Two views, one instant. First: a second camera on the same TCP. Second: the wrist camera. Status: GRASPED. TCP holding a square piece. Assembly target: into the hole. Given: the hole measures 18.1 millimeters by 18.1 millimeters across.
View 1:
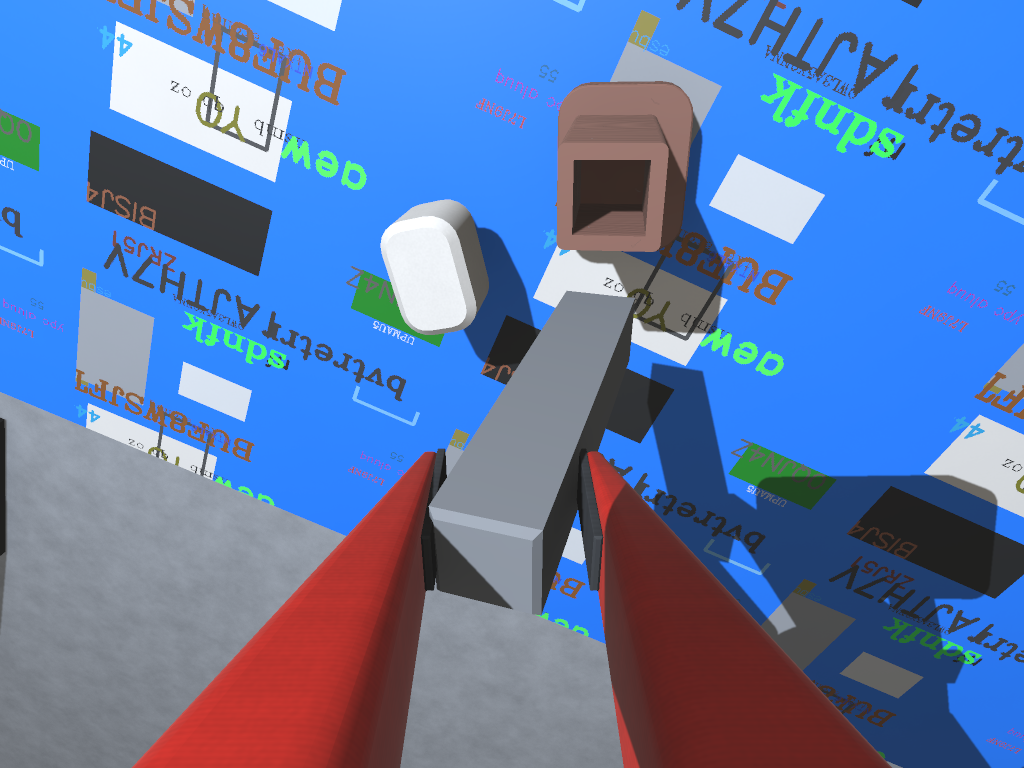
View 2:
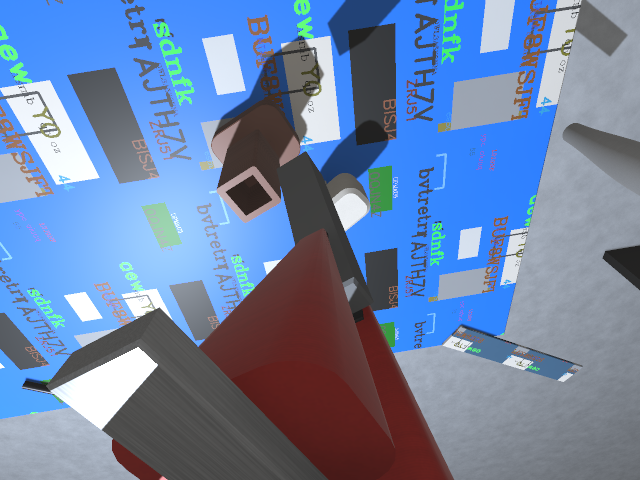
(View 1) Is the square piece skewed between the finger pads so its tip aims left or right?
right
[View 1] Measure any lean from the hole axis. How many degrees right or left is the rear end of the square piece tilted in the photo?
9° left.
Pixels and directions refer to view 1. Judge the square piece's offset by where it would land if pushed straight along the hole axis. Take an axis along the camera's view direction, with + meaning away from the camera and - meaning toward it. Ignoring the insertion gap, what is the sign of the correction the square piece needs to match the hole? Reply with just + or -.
-
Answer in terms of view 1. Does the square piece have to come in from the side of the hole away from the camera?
Yes
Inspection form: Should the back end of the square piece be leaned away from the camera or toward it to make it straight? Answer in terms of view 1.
The back end should be leaned 2° toward the camera.
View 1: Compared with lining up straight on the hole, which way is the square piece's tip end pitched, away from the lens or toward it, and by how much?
Toward the lens, 2°
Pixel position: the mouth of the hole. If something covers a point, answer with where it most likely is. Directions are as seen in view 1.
(610,198)
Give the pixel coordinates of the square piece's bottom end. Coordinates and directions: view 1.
(599,323)
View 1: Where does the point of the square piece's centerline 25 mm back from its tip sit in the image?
(578,368)
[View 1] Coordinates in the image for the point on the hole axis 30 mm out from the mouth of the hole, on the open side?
(607,231)
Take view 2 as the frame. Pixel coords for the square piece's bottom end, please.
(299,171)
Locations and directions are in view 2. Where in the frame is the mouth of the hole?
(249,195)
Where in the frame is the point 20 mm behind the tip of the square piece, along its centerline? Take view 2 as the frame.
(306,192)
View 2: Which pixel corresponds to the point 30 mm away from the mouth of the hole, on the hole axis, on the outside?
(246,225)
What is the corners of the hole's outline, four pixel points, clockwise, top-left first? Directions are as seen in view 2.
(225,191), (252,174), (272,199), (246,215)
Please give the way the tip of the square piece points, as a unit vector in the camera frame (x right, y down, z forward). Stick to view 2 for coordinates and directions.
[-0.21, -0.65, 0.73]
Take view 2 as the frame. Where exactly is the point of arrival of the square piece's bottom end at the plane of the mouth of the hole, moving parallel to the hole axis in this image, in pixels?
(299,168)
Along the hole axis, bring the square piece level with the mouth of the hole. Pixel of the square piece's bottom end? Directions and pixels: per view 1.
(599,318)
